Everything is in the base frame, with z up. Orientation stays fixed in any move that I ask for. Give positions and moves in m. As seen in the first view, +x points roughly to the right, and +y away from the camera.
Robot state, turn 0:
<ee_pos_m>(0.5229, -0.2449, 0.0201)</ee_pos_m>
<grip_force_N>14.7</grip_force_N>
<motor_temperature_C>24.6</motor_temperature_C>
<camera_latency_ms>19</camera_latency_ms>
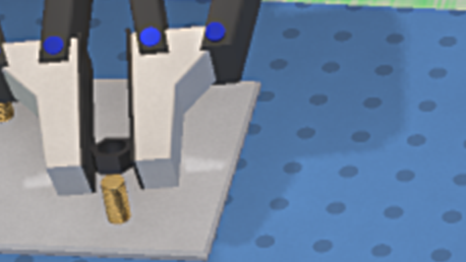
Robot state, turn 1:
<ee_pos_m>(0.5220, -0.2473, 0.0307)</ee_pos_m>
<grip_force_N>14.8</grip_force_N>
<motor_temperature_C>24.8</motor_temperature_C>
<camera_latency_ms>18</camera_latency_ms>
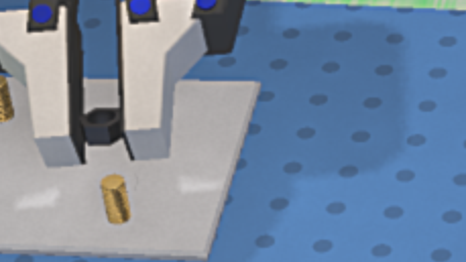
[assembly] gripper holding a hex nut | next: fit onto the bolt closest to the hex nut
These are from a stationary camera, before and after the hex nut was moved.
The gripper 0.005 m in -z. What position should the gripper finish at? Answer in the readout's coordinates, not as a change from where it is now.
(0.5220, -0.2473, 0.0257)

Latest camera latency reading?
18 ms
